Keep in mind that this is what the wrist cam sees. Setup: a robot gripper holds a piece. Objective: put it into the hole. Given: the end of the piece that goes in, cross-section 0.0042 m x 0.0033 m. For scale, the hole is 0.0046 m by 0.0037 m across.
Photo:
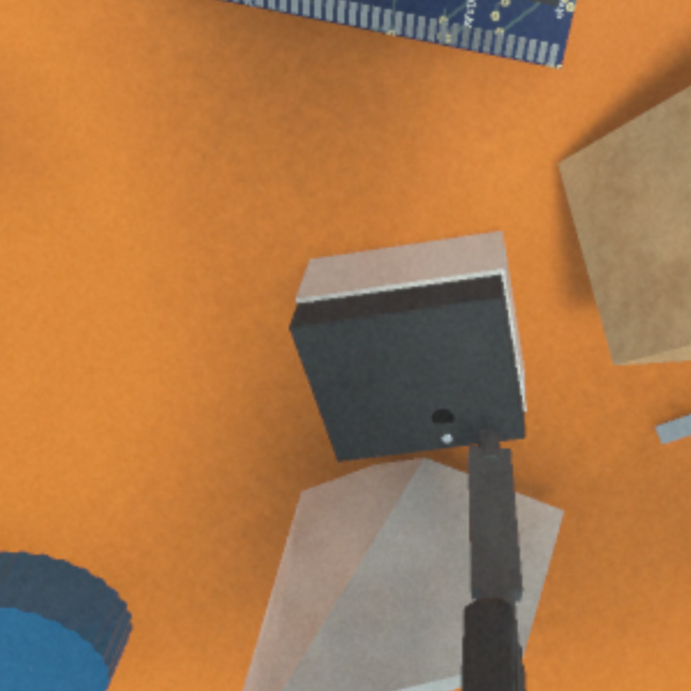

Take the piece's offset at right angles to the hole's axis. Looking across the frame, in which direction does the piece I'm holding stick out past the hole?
To the right.
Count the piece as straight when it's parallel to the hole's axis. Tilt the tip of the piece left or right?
Right
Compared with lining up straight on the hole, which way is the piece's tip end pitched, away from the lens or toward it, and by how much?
Toward the lens, 2°
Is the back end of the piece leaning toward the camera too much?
No
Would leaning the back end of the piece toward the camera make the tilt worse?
No
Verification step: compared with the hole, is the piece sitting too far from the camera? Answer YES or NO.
NO
